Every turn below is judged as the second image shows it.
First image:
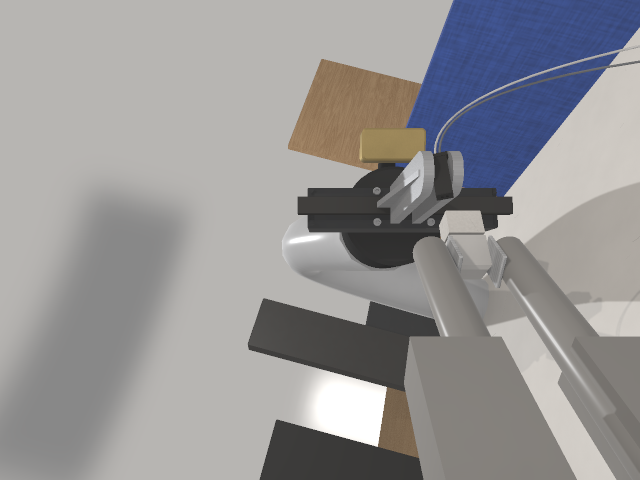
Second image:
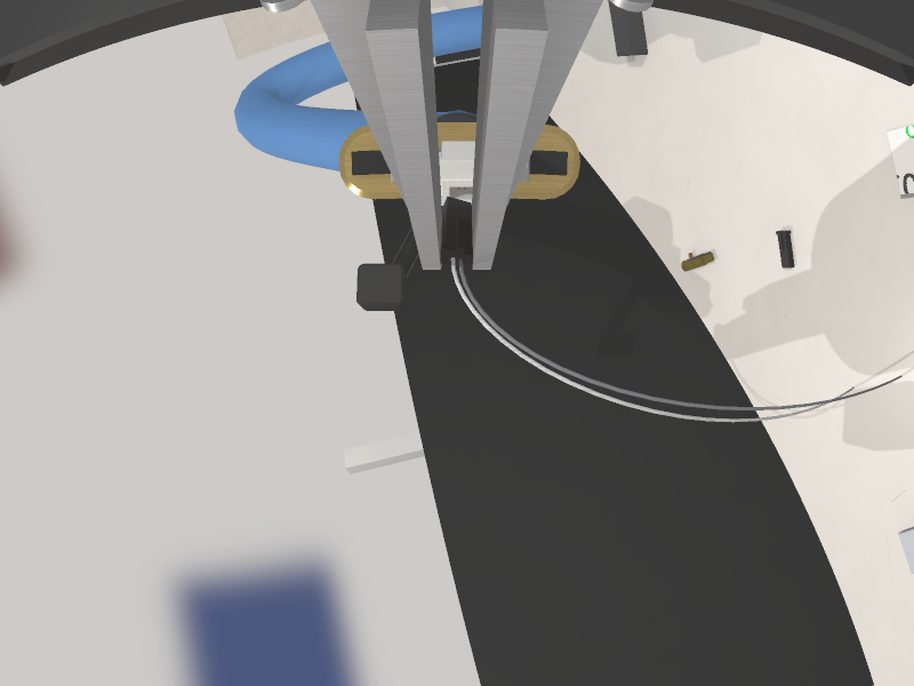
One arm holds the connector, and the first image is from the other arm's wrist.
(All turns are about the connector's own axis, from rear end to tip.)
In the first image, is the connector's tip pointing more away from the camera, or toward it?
toward
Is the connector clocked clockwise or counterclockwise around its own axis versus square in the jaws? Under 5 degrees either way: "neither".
clockwise
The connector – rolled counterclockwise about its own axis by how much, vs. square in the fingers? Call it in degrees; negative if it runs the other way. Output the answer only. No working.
-19.2
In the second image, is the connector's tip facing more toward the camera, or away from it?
away
